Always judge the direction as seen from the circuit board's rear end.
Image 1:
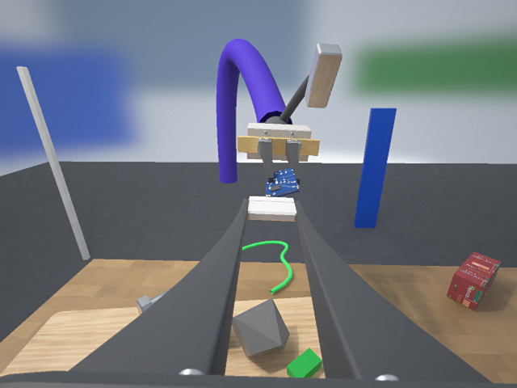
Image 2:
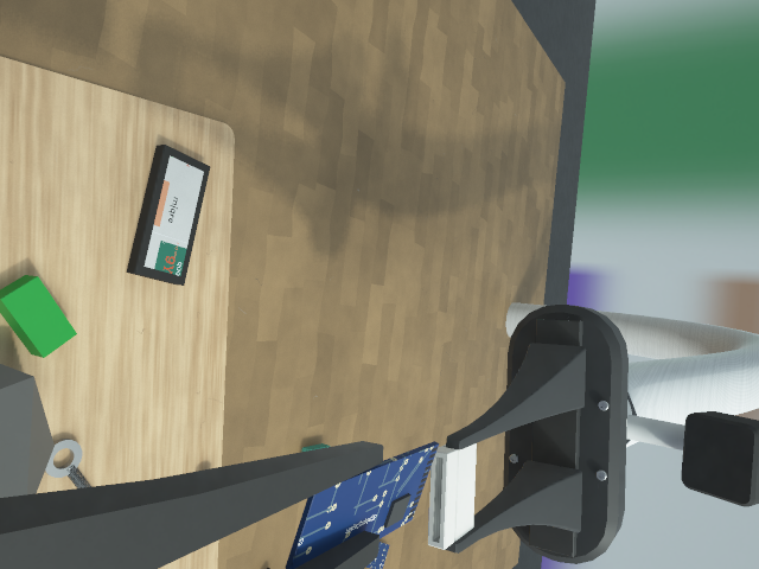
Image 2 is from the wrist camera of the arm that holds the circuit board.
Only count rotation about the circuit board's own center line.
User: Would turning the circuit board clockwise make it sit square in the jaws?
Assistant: no
